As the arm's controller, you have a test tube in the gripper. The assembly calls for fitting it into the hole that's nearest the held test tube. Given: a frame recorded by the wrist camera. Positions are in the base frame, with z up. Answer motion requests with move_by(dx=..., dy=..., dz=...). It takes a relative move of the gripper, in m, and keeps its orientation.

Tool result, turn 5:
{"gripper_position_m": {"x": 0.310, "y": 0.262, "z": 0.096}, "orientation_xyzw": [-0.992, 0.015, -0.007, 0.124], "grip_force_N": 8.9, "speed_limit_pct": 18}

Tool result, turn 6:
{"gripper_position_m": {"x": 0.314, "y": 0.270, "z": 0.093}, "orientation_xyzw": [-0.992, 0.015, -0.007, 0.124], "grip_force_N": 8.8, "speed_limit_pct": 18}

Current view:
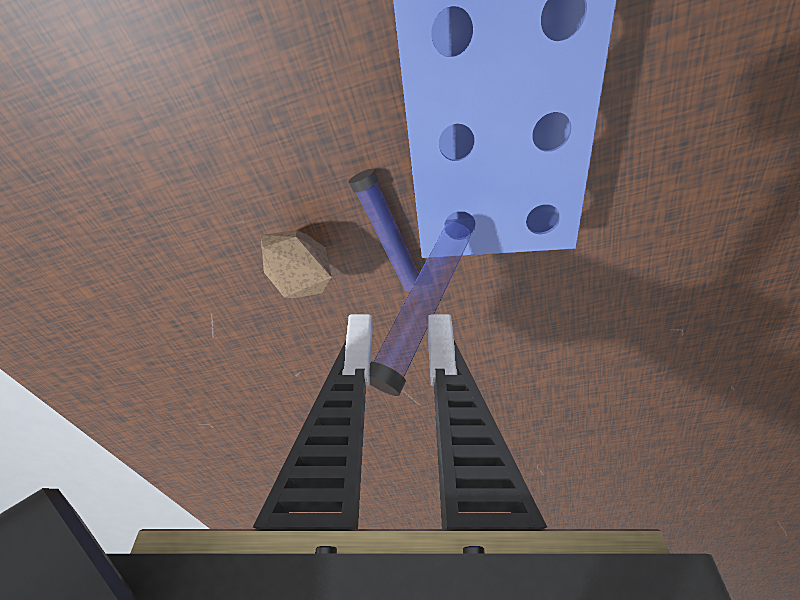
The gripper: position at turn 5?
{"x": 0.310, "y": 0.262, "z": 0.096}
